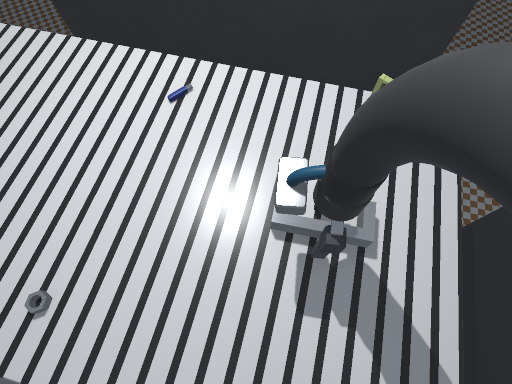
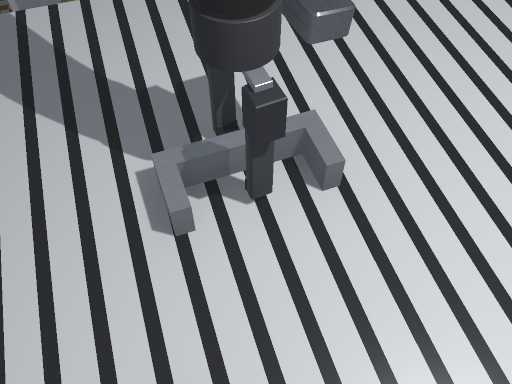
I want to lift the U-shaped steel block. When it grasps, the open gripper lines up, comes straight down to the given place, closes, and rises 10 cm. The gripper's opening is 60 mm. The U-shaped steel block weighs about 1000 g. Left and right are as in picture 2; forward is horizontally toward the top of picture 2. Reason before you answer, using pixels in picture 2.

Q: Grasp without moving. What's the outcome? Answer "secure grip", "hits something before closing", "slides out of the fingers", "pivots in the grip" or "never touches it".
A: Open fingertips: (228, 135) and (255, 185)
Their height above the table: 9 mm
Way in: clear.
The fingers overlap it by 26 mm from their tips.
Width at the pads: 17 mm
Once gripped, the pads press on it head-on.
Weight: about 1000 g
Center of mass: (243, 161), 11 mm horizontally from the middle of where it's gripped
The pads can hold that.
Answer: secure grip
